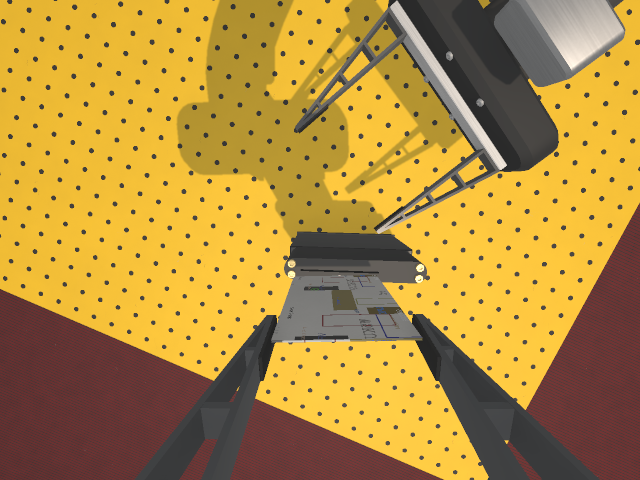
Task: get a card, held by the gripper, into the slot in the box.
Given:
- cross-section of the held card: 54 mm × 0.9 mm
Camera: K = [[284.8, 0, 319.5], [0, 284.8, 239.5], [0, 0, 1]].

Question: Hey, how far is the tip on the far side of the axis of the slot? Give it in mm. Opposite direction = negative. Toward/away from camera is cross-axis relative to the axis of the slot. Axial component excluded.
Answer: -1

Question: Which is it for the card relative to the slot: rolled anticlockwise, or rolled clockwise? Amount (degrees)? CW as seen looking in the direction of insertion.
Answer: anticlockwise, 3 deg

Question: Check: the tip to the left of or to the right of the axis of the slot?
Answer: left

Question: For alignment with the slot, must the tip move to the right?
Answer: yes

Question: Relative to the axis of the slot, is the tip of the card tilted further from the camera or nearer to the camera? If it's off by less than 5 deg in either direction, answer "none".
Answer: none
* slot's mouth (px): (339, 271)
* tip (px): (335, 276)
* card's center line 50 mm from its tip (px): (340, 303)
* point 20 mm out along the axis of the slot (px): (341, 280)
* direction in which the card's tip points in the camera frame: [0.00, -0.14, 0.99]
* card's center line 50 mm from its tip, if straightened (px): (338, 307)
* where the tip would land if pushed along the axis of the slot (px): (334, 271)
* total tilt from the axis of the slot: 3 deg
